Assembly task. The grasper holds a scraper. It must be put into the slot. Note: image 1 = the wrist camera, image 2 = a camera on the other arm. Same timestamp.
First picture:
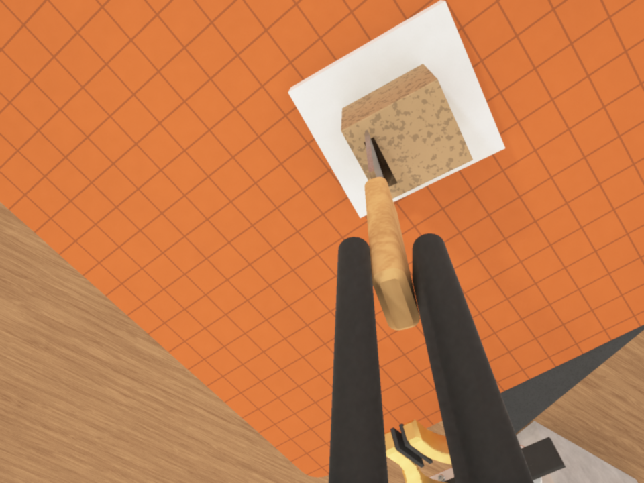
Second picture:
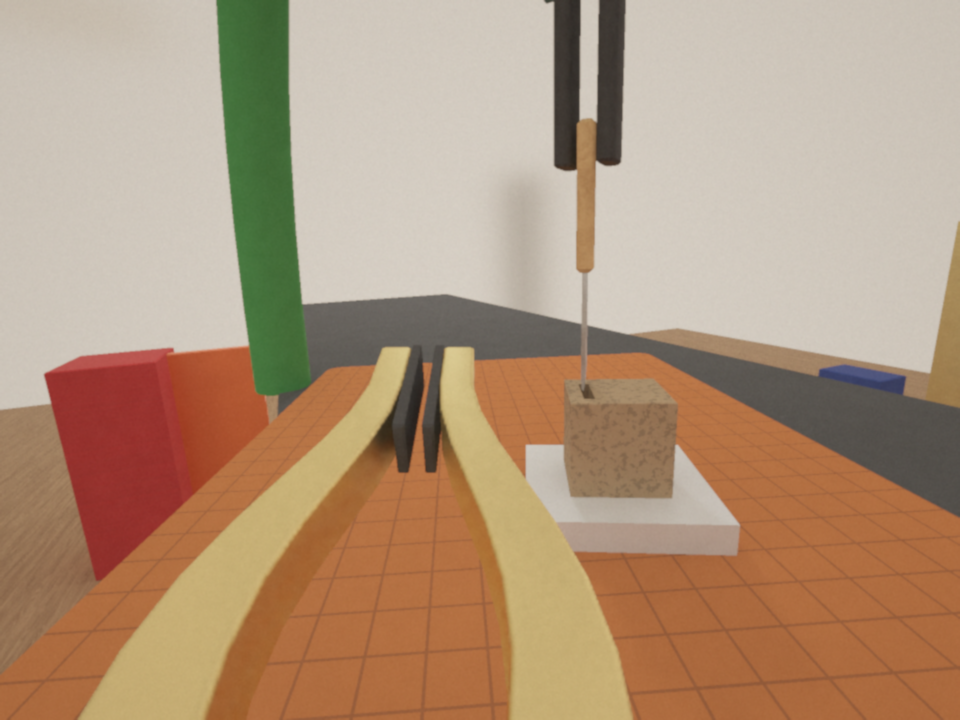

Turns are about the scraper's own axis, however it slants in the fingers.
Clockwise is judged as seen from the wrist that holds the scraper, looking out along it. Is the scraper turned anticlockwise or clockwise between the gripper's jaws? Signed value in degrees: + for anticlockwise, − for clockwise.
+16.0

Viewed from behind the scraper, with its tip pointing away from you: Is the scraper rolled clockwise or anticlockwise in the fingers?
Anticlockwise

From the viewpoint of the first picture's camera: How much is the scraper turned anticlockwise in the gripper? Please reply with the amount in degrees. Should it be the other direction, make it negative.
+16.0

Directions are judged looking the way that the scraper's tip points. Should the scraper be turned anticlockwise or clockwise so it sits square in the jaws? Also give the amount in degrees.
16.0° clockwise
